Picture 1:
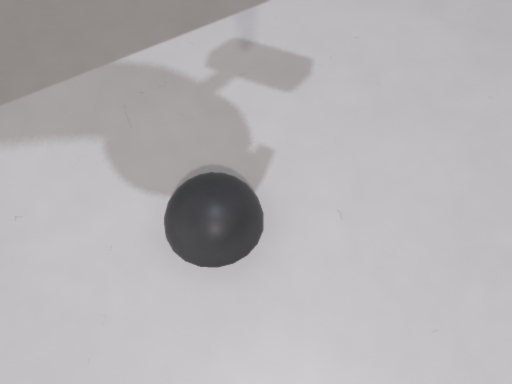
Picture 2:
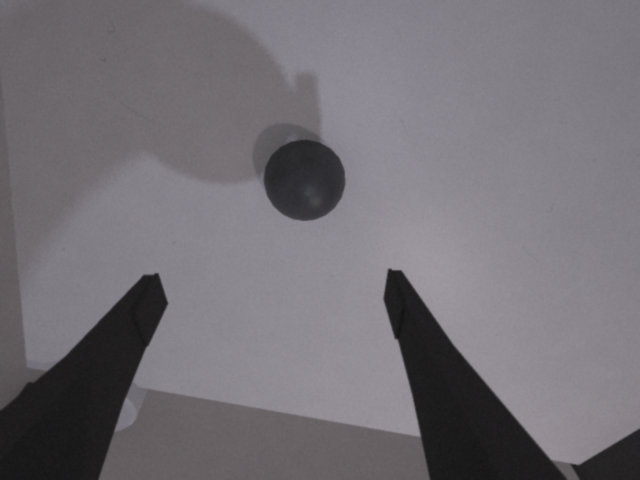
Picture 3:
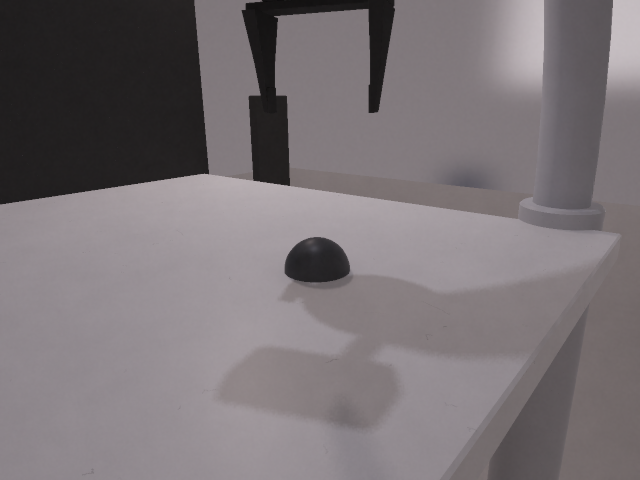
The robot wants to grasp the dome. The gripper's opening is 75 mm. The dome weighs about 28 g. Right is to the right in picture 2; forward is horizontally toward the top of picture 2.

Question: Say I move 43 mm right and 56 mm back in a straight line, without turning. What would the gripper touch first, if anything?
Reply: Nothing
